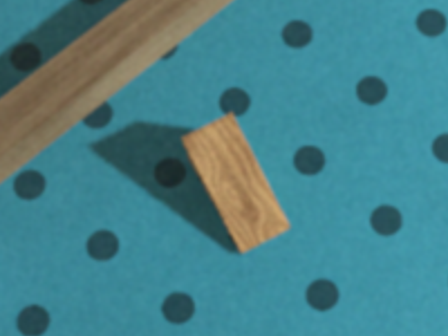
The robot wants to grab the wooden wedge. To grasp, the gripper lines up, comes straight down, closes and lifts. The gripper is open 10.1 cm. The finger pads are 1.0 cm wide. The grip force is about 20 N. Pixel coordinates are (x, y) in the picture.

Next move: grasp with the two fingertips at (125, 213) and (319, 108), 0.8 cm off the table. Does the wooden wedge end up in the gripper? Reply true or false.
true
